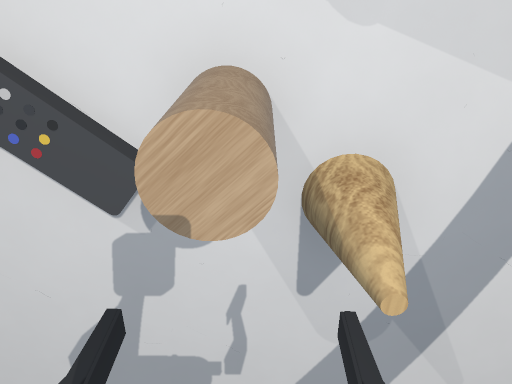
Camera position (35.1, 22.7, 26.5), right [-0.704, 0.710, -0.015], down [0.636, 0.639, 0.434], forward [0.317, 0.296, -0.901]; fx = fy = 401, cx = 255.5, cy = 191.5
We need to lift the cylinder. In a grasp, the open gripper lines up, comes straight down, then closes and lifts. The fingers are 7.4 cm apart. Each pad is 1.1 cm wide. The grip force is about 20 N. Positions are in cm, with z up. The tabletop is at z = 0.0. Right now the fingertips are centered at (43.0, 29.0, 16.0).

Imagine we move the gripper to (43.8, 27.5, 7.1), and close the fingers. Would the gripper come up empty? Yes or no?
Yes

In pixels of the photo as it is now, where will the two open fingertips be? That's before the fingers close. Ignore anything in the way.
(142, 194) and (279, 195)

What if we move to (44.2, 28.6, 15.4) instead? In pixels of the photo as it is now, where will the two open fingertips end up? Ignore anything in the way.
(100, 320) and (302, 322)

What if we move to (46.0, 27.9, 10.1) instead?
(107, 255) and (256, 256)

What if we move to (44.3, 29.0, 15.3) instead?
(109, 325) and (307, 327)
